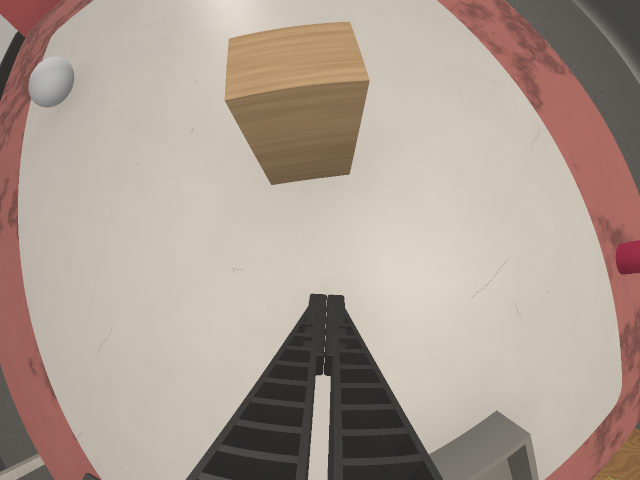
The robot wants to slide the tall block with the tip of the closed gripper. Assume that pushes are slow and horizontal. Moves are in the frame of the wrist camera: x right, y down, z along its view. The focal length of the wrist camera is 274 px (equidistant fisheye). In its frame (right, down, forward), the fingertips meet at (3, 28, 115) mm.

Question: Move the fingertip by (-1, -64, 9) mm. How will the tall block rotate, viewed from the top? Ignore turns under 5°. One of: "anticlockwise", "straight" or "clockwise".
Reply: anticlockwise

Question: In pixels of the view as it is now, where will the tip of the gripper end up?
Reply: (323, 161)

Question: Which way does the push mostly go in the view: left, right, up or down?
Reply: up

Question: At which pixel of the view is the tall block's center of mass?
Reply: (301, 116)
